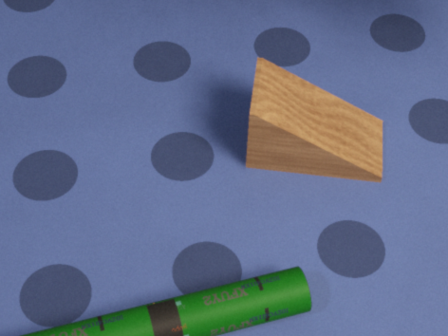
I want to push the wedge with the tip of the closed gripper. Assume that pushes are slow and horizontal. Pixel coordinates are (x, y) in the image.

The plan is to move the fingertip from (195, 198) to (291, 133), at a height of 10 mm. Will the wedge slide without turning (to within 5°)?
No.
